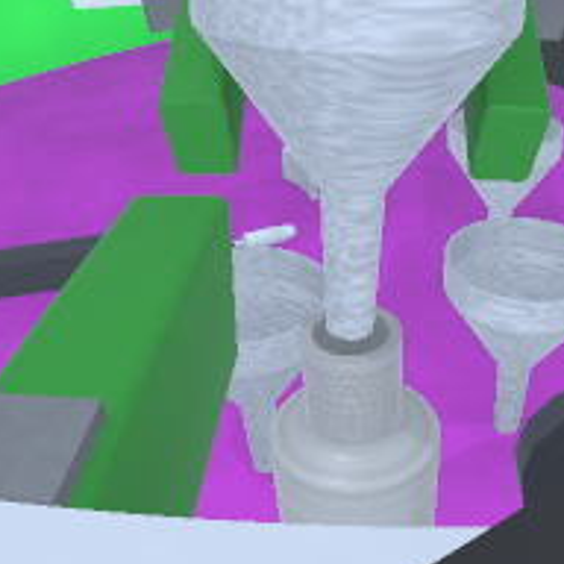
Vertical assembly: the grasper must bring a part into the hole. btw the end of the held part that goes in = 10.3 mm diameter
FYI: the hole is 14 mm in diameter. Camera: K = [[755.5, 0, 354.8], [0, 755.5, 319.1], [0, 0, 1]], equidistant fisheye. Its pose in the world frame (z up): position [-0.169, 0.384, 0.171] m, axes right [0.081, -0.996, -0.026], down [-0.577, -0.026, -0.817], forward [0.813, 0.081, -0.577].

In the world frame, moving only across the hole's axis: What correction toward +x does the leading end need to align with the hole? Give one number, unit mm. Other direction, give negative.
1.6

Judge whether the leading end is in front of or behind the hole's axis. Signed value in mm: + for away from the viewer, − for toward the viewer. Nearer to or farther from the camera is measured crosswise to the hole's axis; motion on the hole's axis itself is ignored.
-1.6

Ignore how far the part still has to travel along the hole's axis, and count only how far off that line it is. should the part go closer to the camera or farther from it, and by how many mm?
farther from the camera, 1.6 mm

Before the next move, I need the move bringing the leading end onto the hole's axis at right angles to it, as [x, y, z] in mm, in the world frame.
[1.6, 0.1, 0.0]

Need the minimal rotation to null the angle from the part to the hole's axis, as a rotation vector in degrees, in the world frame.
[-3, 0, 0]

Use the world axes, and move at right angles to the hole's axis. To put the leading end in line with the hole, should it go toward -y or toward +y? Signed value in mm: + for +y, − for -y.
0.1

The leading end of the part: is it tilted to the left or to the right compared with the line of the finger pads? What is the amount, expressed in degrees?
0 deg

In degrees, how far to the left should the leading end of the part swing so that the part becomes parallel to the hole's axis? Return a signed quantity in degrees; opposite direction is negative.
-3

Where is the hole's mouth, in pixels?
(350, 331)

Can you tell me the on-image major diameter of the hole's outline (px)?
78

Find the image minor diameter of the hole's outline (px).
46

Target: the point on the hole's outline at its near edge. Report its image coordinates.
(351, 355)

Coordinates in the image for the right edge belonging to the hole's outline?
(389, 330)

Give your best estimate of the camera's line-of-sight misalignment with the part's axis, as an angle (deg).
54

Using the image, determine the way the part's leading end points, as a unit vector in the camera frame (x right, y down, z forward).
[-0.02, 0.82, 0.58]

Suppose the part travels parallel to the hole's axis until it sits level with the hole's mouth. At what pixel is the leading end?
(350, 337)
